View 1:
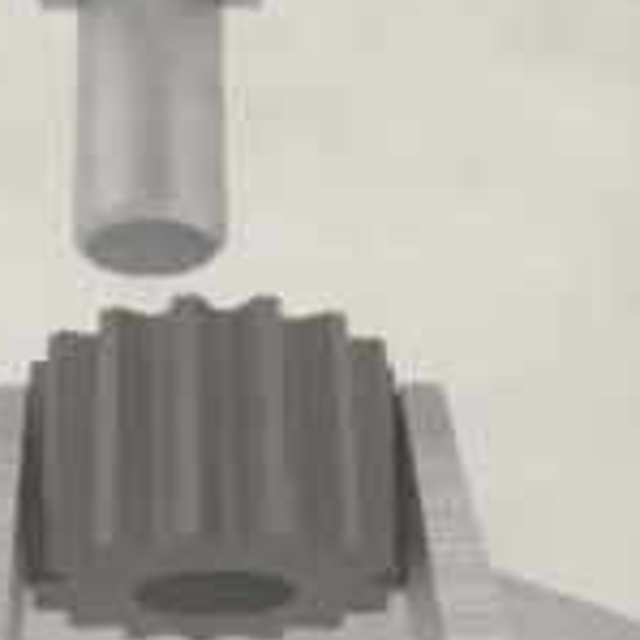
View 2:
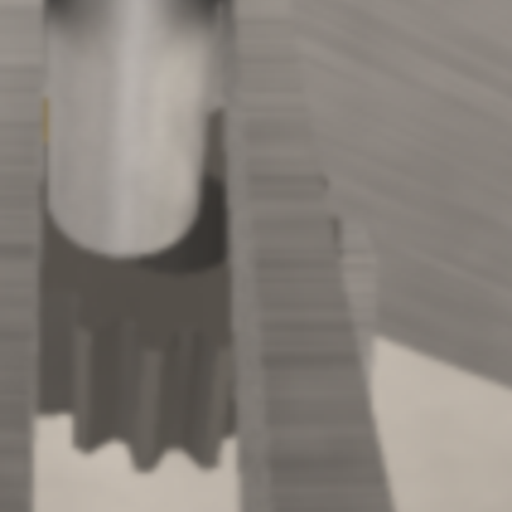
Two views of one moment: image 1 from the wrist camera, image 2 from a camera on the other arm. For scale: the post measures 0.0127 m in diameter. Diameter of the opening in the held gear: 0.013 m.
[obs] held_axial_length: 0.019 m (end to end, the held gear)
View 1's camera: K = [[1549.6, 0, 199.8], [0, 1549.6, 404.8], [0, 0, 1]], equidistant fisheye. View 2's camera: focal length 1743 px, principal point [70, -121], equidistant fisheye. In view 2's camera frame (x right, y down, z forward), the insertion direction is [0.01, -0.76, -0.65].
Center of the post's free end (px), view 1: [150, 249]
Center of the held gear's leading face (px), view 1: [211, 377]
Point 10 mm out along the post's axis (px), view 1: [150, 364]
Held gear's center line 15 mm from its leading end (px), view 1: [215, 551]
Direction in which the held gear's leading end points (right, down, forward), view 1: [-0.01, -0.92, 0.40]
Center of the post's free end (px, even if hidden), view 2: [123, 202]
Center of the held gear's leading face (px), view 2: [175, 218]
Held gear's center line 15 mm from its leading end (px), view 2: [166, 322]
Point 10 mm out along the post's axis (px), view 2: [119, 274]
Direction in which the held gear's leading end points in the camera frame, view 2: [0.01, -0.79, -0.61]
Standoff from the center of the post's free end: 8.9 mm
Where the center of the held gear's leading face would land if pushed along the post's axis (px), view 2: [180, 153]
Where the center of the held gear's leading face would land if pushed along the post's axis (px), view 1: [209, 278]
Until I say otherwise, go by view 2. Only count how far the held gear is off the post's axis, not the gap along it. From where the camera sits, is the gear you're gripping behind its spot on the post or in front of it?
Behind
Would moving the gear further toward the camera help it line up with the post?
Yes
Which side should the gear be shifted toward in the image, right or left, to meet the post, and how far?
Left, 4.6 mm
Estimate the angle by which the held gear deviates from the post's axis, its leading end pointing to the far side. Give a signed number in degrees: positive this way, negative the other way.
+3
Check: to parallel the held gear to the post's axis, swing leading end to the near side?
Yes
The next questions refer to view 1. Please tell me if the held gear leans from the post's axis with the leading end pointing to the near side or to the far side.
Far side
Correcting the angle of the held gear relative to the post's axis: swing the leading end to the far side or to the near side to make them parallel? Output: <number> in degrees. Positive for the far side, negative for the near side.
-3
